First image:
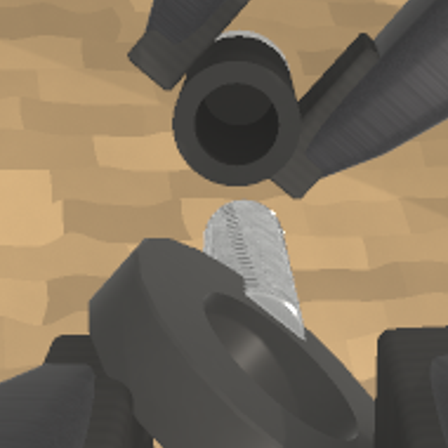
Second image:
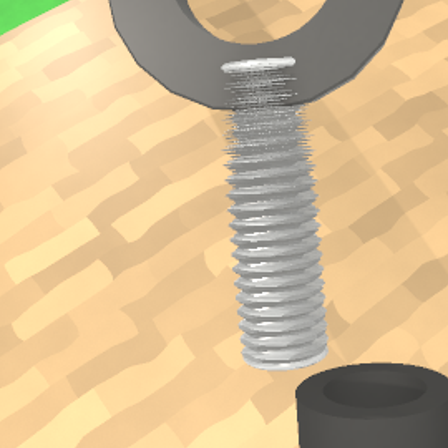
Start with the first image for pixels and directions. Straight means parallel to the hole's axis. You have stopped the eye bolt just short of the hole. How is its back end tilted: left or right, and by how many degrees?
Right, 2°
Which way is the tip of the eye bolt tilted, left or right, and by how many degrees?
Left, 2 degrees
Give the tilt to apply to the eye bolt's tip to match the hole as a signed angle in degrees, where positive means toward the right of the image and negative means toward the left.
+2°
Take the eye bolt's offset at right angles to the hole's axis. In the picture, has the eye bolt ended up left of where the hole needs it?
No
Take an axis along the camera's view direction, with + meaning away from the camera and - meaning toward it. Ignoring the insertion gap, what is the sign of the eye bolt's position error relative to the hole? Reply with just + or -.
+
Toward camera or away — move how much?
14.0 mm toward the camera.
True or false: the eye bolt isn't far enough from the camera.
False
